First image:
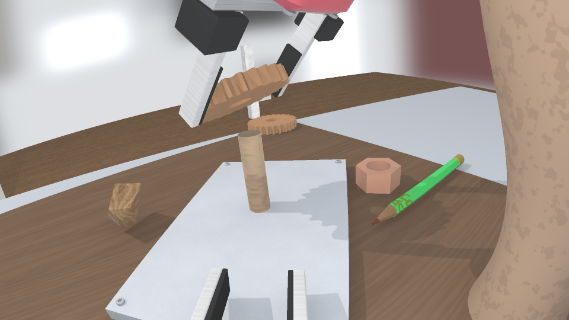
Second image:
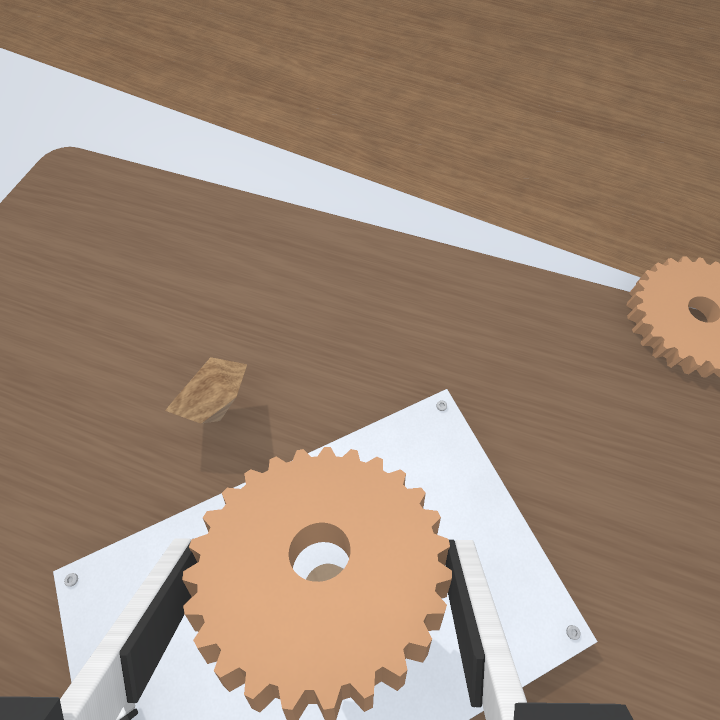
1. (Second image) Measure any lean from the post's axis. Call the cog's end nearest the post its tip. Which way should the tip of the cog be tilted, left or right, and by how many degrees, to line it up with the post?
Right, 2 degrees

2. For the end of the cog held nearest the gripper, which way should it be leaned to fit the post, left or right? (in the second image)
left

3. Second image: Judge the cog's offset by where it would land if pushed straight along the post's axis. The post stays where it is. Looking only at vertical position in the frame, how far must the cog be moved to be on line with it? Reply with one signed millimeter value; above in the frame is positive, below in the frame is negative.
-4.1 mm

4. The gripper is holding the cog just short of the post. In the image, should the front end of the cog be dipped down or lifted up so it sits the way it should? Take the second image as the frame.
up

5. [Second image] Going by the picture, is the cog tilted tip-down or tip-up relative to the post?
tip-down
